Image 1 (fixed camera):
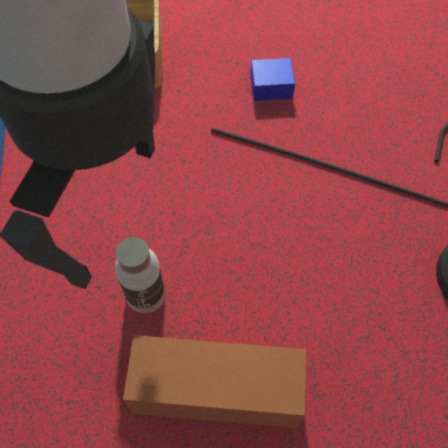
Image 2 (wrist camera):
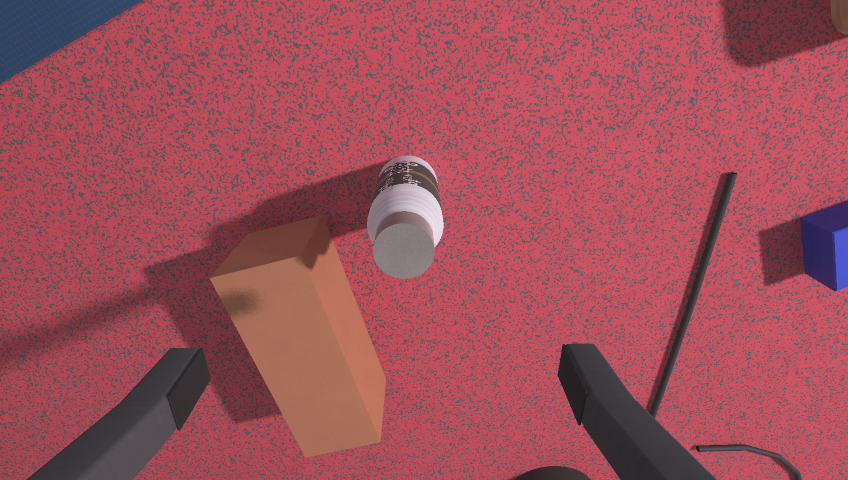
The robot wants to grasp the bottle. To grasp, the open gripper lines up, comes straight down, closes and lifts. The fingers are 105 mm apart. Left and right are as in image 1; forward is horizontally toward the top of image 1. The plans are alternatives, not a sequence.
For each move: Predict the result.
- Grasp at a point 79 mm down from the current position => It's held firmly, and lifts cleanly.
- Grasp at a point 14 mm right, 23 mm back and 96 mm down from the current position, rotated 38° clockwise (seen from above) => The fingers miss it, and close on air.
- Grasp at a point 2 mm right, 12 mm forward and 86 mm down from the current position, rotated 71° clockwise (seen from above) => It's held firmly, and lifts cleanly.
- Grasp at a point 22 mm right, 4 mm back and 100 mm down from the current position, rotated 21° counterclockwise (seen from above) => A finger catches its edge, and pushes it aside.
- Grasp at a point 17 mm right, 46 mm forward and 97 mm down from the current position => A finger hits the bottle on the way in.
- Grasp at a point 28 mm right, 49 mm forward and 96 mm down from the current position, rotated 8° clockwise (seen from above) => A finger hits the bottle on the way in.
